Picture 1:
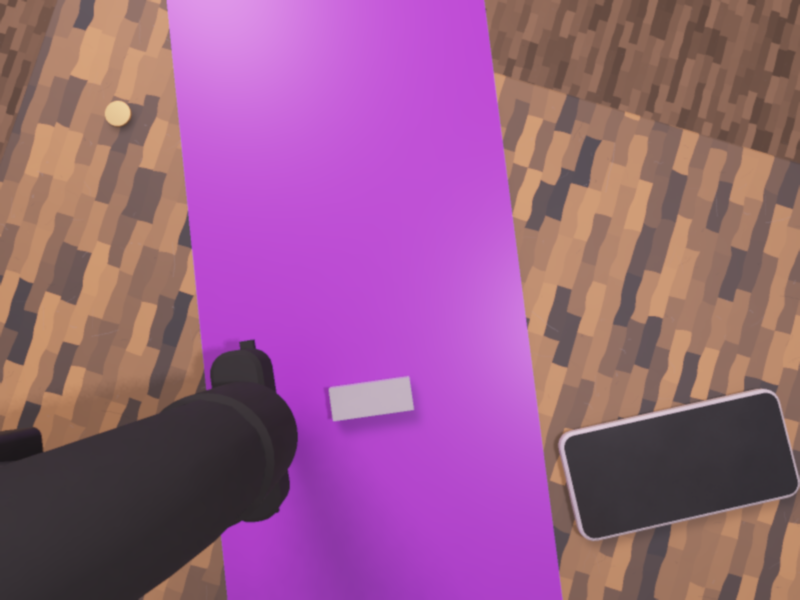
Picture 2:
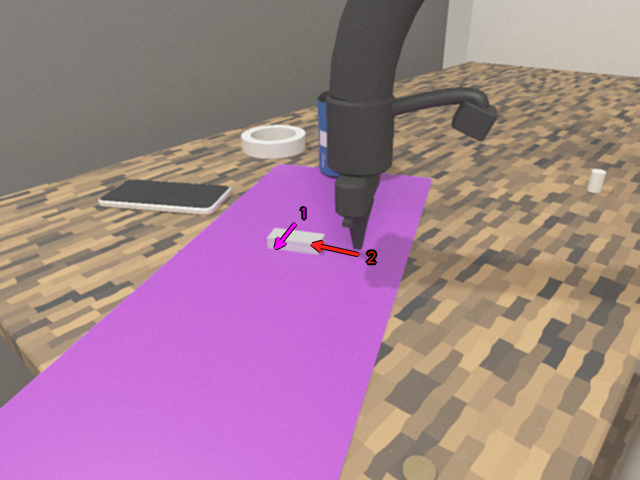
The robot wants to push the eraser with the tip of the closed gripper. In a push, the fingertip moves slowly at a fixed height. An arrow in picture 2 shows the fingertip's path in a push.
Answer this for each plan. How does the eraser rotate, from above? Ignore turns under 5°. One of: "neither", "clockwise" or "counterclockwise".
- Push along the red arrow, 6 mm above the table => neither
